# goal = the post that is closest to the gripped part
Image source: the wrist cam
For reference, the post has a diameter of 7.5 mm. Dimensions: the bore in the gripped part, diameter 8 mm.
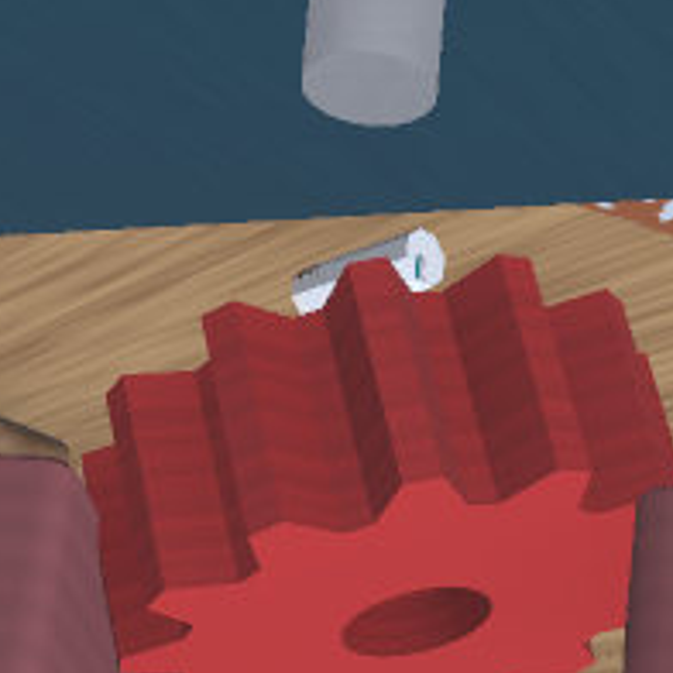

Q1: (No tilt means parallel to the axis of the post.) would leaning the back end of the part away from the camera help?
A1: yes
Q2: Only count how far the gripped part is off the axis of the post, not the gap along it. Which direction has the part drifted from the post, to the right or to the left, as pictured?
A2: It has drifted to the right.
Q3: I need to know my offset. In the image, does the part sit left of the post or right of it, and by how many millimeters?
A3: Right of it, 1.6 mm
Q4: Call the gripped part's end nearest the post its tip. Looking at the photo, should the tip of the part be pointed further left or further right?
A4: It should be pointed further right.
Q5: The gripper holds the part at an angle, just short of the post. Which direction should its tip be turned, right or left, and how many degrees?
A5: Right, 16 degrees
